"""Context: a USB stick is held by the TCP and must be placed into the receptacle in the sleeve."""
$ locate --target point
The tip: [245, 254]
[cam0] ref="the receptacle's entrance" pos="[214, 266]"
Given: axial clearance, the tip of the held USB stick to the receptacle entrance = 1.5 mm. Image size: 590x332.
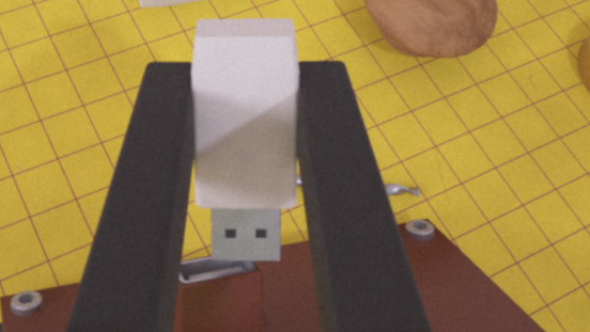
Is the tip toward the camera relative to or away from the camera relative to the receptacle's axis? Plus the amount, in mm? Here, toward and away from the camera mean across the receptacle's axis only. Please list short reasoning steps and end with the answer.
Tip at [245, 254], receptacle at [214, 266]
Gap along the axis ≈ 1.5 mm
Pushed straight in, it lands at [245, 261]
Its miss has a component of 5.2 px away from the camera
Scale that way ≈ 3.28 px/mm
Offset = 5.2 / 3.28 = 1.6 mm
Answer: Away, 1.6 mm
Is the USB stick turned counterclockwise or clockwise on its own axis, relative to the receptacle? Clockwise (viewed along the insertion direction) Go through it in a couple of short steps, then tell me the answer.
Across its tip, its midline runs from [212, 253] to [280, 254]
Matched to the receptacle, that would run from [213, 260] to [277, 248]
So it's rolled about 19° clockwise
Answer: Clockwise
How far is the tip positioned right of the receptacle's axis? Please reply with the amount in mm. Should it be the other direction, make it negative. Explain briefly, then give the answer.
Tip at [245, 254], receptacle at [214, 266]
Gap along the axis ≈ 1.5 mm
Pushed straight in, it lands at [245, 261]
Its miss has a component of 31.1 px right
Scale that way ≈ 5.66 px/mm
Offset = 31.1 / 5.66 = 5.5 mm
Answer: 5.5
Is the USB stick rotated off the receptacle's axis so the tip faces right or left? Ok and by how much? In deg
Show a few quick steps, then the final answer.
Tip at [245, 254]
30 mm back along its center line: [245, 98]
If it were straight, that would be at [245, 98]
The difference has a component of 0.0 px left
At about 6.09 px/mm, that's 0.0 / 6.09 = 0.0 mm
Its tail end leans asin(0.0 / 30) = 0° that way
Answer: 0°
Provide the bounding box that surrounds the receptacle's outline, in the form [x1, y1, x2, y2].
[176, 252, 253, 281]
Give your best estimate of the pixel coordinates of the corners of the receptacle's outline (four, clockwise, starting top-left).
[176, 265], [244, 252], [253, 268], [184, 281]
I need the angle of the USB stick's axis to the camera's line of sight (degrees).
56°
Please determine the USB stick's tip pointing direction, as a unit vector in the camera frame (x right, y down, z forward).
[0.03, 0.94, 0.35]
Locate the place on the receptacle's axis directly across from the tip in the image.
[214, 259]
